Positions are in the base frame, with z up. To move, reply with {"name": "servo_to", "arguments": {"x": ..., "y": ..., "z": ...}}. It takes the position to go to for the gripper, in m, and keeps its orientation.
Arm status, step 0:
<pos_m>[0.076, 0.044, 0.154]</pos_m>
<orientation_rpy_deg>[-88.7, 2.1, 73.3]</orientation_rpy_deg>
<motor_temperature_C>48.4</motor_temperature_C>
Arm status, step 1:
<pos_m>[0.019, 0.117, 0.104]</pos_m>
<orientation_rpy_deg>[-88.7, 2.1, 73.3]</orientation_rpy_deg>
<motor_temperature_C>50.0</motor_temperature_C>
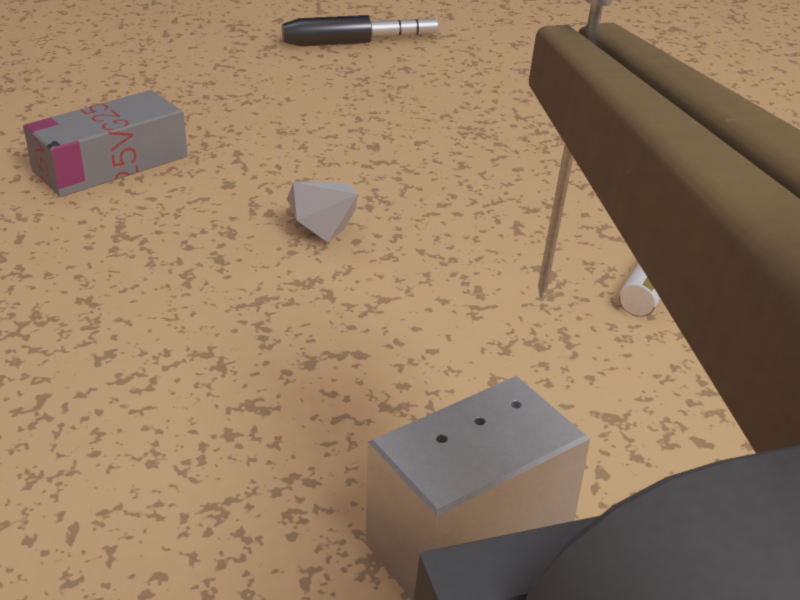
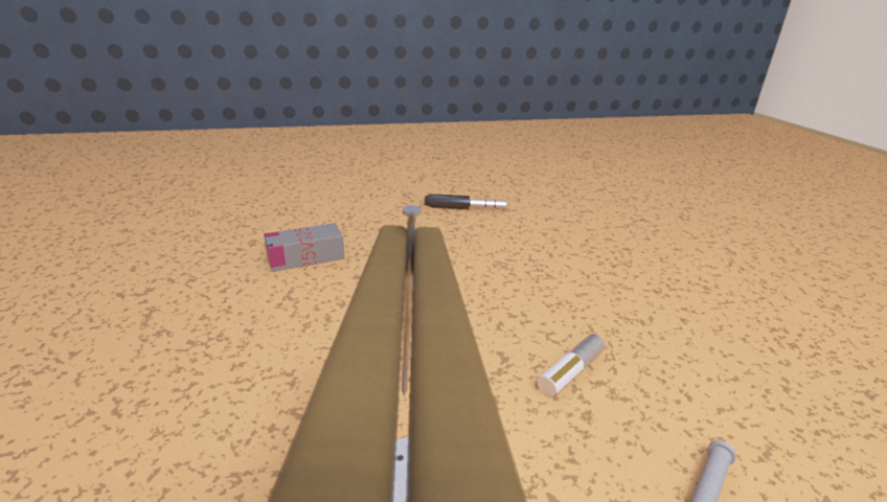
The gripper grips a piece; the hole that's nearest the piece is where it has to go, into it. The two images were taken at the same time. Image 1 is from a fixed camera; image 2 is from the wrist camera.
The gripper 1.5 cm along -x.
{"name": "servo_to", "arguments": {"x": 0.004, "y": 0.117, "z": 0.104}}
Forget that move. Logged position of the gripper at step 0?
[0.076, 0.044, 0.154]
